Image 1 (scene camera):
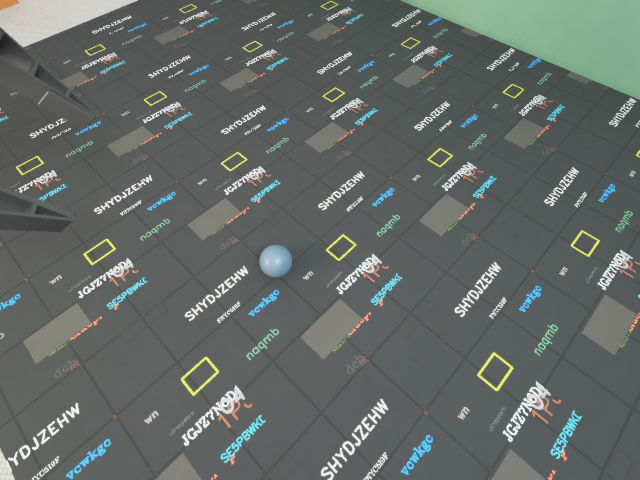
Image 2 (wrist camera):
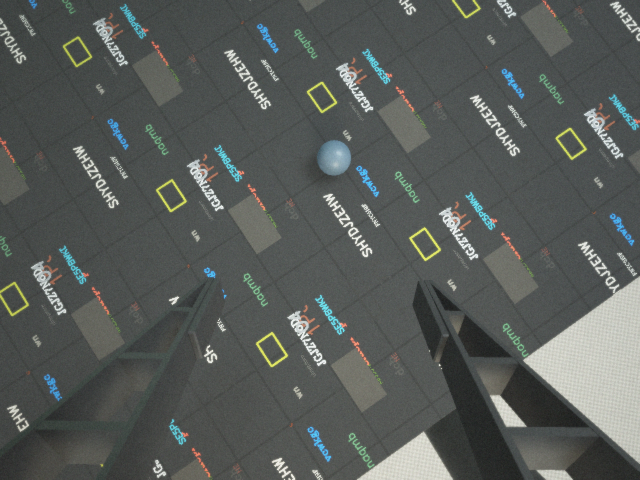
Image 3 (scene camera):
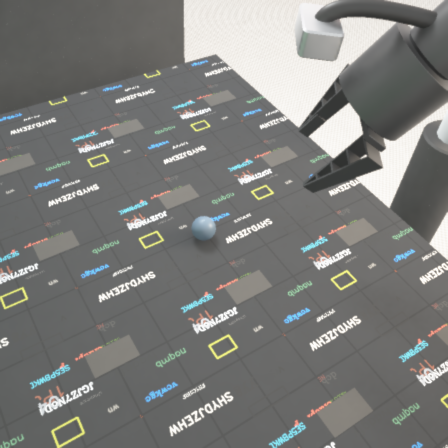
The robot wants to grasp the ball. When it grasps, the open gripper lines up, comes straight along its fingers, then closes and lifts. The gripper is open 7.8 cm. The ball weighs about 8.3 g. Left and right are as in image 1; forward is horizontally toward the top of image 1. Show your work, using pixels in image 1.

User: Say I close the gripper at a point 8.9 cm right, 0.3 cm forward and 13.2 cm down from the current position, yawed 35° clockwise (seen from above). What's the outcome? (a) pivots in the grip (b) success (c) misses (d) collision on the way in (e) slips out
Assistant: Open fingertips: (238, 302) and (280, 232)
Their height above the table: 1.4 cm
Way in: clear.
The fingers overlap it by 0.9 cm from their tips.
They meet a corner or a slope.
That's too steep for friction to hold.
Answer: e
